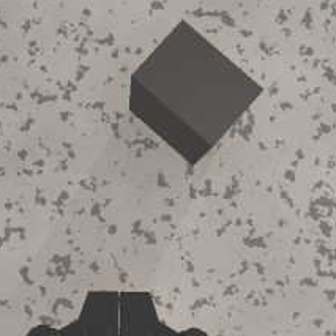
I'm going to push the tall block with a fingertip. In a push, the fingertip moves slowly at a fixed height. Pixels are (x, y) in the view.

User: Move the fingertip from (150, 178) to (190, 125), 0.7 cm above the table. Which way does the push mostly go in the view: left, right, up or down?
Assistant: up

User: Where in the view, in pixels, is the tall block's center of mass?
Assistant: (188, 100)

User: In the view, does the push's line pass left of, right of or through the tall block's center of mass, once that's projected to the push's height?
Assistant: Right of it

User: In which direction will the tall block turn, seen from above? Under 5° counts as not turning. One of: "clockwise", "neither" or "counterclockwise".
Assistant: counterclockwise
